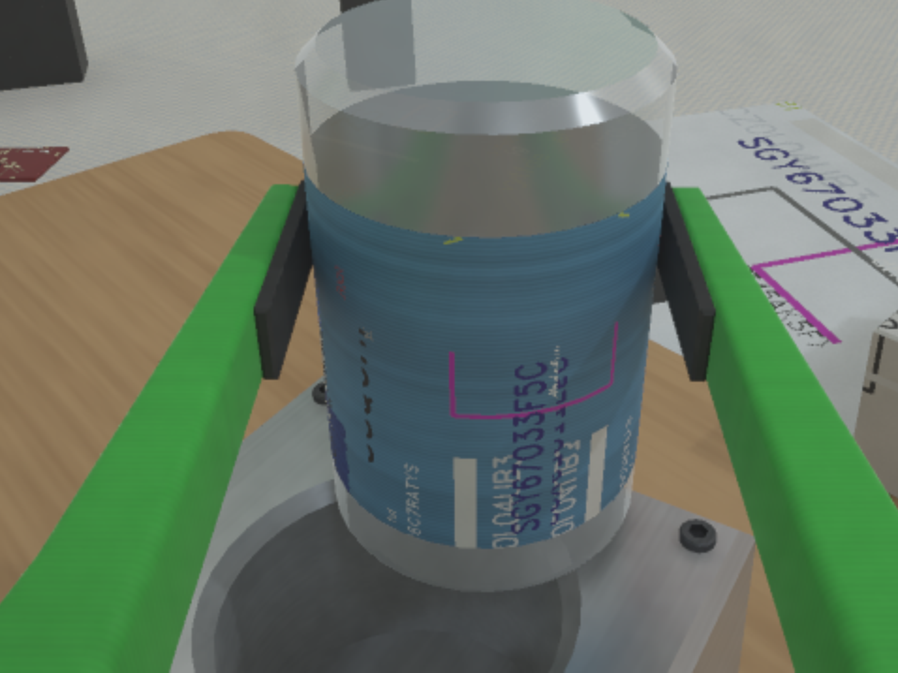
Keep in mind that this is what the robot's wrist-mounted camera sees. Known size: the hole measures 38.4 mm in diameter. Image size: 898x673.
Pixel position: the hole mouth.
[389, 597]
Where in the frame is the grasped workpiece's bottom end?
[483, 482]
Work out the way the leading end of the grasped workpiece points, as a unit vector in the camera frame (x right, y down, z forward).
[-0.01, 0.87, 0.49]
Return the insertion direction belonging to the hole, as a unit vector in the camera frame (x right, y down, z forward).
[0.03, 0.89, 0.46]
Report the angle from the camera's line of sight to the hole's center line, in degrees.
42°
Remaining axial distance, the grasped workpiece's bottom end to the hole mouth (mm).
1.0 mm
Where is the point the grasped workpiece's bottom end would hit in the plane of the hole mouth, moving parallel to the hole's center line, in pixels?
[484, 488]
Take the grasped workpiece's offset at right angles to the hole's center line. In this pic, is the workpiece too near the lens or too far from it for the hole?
Too far
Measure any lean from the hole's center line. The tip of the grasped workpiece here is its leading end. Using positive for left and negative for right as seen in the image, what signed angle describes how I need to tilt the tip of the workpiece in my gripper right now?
-2°
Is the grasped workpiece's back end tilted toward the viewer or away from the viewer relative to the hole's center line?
Toward
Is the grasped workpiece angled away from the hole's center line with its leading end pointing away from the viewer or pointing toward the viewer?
Away
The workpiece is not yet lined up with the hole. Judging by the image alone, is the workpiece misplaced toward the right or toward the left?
Toward the right
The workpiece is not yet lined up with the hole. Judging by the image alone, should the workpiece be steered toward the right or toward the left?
Toward the left
